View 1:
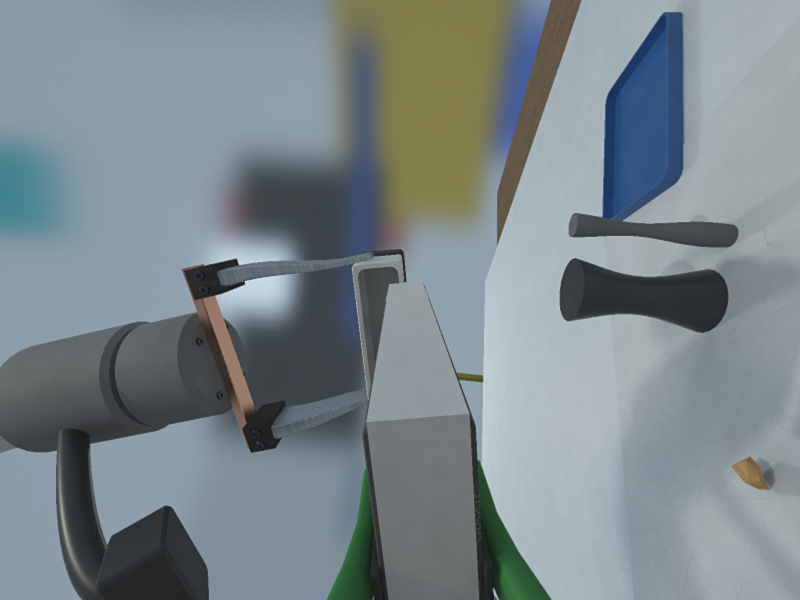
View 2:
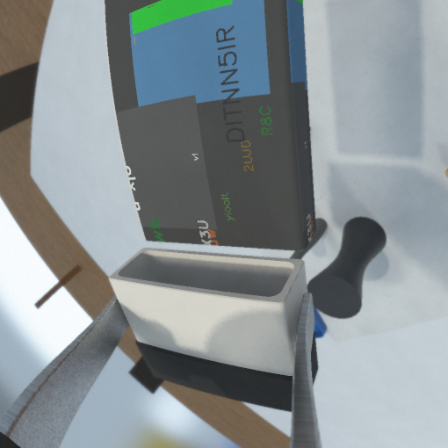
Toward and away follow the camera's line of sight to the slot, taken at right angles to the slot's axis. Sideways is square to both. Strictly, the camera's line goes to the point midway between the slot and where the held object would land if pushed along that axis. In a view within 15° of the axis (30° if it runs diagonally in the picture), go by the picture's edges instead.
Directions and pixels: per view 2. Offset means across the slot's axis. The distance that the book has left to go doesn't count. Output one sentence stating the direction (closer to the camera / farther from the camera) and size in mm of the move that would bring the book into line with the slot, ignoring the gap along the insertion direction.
Move it 7.5 mm closer to the camera.
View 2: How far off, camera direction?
7.5 mm too far from the camera.
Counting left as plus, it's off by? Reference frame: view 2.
-13.5 mm
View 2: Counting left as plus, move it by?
13.5 mm
